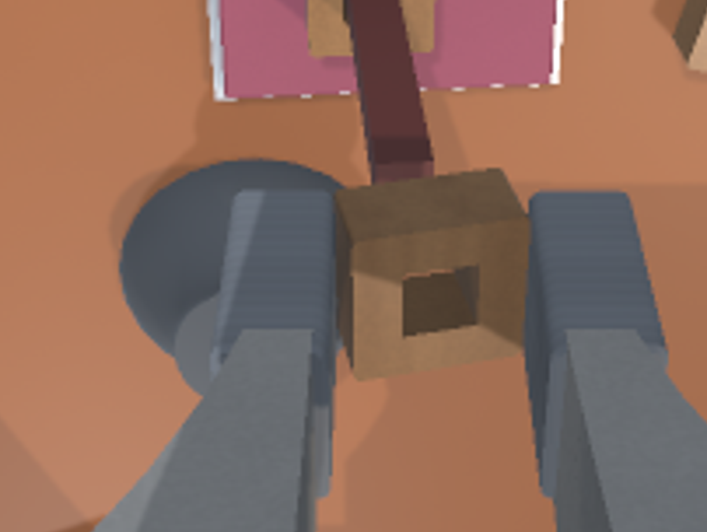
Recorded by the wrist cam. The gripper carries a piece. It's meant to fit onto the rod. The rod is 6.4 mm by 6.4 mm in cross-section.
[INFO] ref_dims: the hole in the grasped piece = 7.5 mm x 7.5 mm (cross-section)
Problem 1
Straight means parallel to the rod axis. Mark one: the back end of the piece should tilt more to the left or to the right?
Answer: left

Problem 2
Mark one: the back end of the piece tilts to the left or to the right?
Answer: right

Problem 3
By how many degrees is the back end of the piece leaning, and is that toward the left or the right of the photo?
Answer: 8°, toward the right.

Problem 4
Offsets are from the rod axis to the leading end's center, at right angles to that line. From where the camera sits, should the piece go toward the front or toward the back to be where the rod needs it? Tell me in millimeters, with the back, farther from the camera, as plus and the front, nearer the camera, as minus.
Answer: +2.4 mm
